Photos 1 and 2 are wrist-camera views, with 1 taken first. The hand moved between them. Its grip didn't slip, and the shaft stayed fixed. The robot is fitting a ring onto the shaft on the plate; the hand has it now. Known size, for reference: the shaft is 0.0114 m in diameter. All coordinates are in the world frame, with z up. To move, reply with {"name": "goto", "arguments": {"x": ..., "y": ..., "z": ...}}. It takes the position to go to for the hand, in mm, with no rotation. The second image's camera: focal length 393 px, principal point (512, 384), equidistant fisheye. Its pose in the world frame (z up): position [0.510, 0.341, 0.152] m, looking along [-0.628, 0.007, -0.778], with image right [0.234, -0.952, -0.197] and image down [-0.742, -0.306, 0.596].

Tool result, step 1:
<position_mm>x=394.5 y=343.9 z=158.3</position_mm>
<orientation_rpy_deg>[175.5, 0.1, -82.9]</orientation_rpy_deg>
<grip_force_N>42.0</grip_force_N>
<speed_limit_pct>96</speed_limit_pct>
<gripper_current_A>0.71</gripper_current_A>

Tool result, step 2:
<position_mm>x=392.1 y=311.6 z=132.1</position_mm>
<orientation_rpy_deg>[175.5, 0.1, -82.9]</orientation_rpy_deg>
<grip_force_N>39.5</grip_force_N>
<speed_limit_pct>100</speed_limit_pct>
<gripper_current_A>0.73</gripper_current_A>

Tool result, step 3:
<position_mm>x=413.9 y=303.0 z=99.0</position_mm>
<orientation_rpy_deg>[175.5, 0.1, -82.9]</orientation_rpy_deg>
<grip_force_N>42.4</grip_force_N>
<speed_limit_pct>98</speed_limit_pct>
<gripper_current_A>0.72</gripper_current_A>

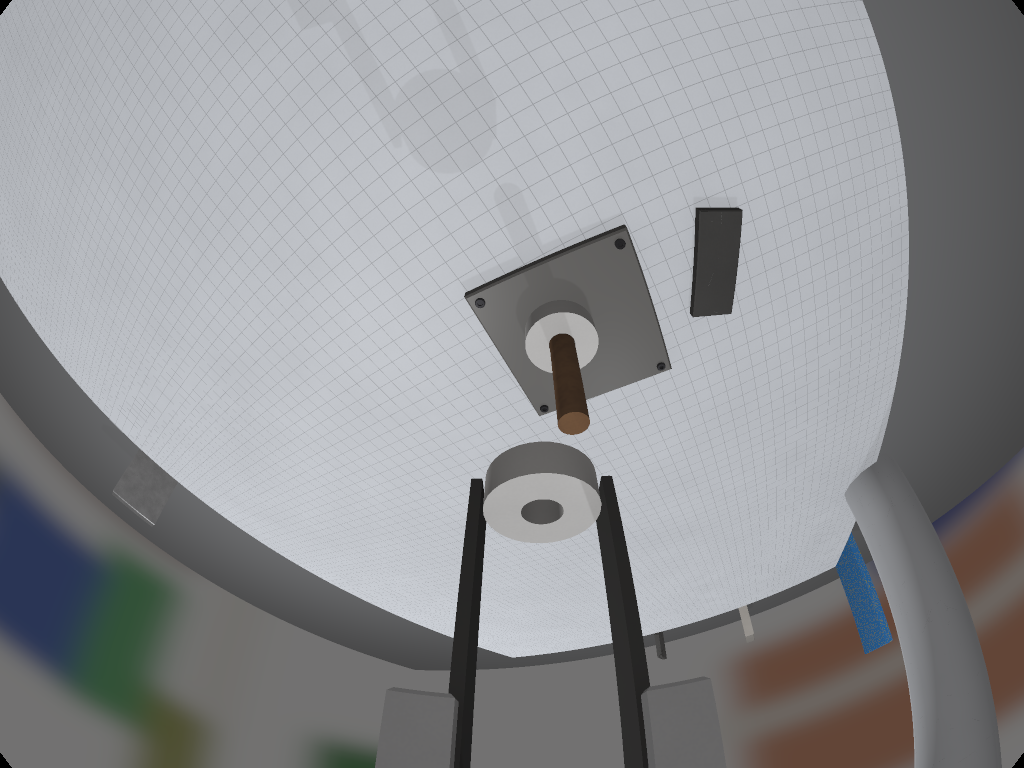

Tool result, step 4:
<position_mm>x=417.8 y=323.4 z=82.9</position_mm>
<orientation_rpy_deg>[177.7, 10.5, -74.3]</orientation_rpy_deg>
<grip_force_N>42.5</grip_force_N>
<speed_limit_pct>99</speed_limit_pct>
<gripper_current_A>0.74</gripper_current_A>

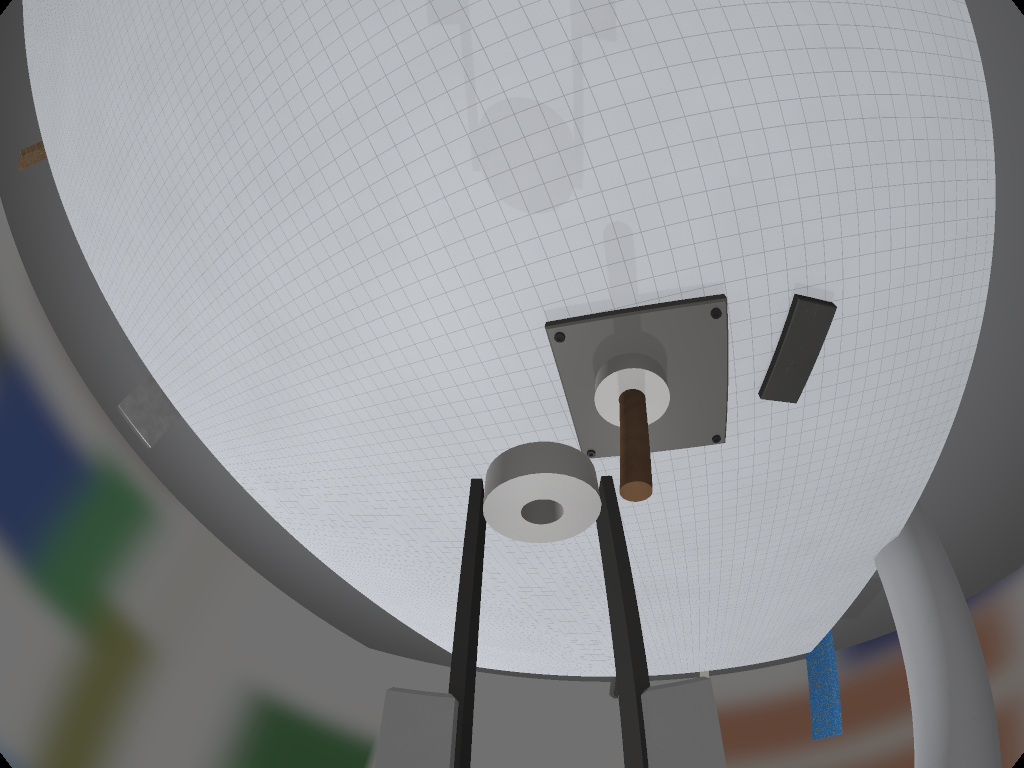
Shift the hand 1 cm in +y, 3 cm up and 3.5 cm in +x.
{"name": "goto", "arguments": {"x": 452.8, "y": 333.4, "z": 112.9}}

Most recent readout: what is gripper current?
0.74 A

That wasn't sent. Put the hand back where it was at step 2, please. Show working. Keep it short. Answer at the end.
Now at x=417.8 y=323.4 z=82.9
Move by x=-25.7 y=-11.8 z=49.2
x: 417.8 - 25.7 = 392.1
y: 323.4 - 11.8 = 311.6
z: 82.9 + 49.2 = 132.1
Final answer: {"name": "goto", "arguments": {"x": 392.1, "y": 311.6, "z": 132.1}}
